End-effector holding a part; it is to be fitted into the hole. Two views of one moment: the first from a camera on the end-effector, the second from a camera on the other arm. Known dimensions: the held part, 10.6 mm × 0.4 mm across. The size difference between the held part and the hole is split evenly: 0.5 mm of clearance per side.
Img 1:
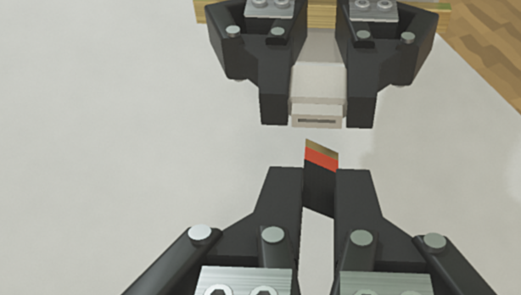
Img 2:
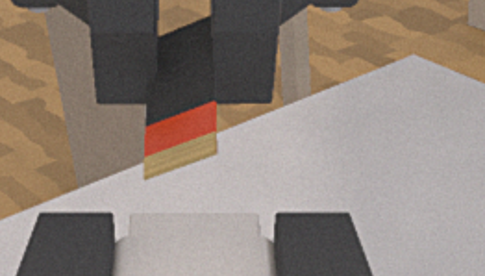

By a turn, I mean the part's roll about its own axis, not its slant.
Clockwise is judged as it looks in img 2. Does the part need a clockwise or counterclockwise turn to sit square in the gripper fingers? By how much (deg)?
26.2 degrees clockwise

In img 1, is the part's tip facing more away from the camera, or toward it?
away

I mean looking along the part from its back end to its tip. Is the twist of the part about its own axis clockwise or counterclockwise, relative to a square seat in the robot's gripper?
clockwise

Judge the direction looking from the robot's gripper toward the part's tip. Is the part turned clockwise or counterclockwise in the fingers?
clockwise

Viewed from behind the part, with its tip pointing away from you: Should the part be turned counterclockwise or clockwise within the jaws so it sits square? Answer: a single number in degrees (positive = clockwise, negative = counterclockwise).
-26.2
